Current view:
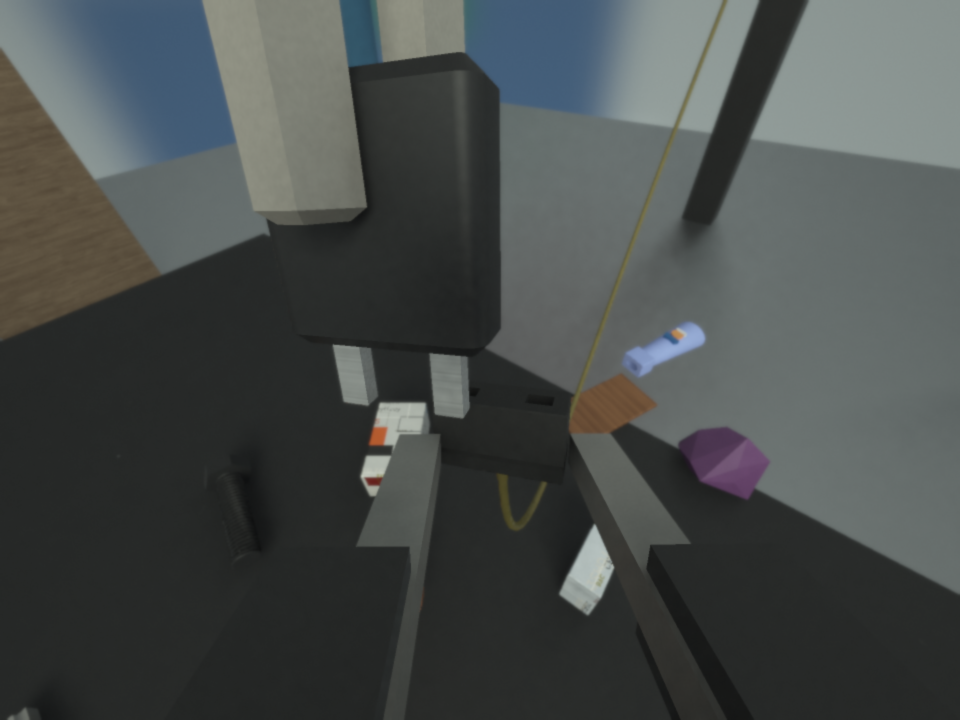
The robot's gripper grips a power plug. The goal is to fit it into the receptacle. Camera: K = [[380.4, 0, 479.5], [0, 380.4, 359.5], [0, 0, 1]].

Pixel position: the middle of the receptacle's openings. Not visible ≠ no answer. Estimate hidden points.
(502, 395)

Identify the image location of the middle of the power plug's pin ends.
(405, 406)

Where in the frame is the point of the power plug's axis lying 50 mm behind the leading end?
(373, 146)

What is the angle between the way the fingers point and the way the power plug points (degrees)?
0 degrees

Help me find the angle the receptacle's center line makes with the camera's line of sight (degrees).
61 degrees

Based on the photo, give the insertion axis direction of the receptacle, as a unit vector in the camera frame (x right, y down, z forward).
[0.03, 0.92, 0.40]

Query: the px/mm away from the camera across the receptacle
1.7

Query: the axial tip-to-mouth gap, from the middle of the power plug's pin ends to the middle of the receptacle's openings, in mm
11.2 mm

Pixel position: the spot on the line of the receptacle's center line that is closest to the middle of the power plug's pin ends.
(501, 359)

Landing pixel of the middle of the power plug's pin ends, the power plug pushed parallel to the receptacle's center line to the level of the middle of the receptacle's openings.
(410, 448)

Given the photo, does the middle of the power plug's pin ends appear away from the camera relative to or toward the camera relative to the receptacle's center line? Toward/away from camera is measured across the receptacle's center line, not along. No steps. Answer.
toward

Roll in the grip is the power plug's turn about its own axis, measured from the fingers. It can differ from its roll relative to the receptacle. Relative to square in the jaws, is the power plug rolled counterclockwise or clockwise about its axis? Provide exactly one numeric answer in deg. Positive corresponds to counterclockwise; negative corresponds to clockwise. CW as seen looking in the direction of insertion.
+14

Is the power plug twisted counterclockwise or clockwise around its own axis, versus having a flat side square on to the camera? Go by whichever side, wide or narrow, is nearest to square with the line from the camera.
clockwise

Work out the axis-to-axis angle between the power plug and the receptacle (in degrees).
0 degrees
